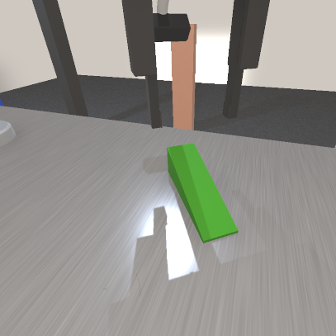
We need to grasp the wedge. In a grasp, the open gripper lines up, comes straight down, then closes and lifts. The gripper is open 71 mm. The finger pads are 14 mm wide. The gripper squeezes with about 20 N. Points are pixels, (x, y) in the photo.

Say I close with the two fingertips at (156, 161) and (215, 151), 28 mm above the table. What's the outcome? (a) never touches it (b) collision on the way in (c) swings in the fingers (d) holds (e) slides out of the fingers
d
